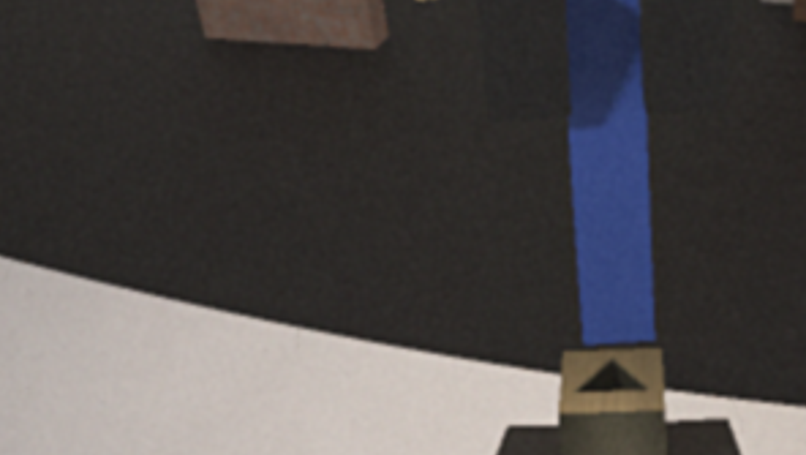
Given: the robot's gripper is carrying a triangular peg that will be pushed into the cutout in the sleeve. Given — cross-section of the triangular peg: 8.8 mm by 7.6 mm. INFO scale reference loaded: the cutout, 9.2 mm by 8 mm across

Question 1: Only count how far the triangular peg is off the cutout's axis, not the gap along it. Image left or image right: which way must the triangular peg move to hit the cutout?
Image left
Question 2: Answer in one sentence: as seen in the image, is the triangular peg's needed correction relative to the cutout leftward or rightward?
Its needed correction is leftward.
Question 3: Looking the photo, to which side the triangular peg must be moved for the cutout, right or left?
Left
